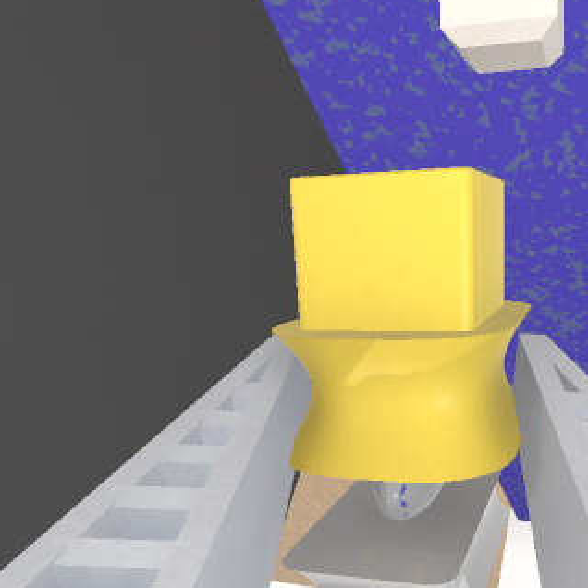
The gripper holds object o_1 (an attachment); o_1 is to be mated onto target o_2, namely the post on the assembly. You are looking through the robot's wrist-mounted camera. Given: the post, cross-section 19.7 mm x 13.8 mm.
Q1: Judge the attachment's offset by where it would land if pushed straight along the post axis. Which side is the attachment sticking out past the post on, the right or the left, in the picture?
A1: left
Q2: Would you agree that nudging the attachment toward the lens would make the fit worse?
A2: Yes
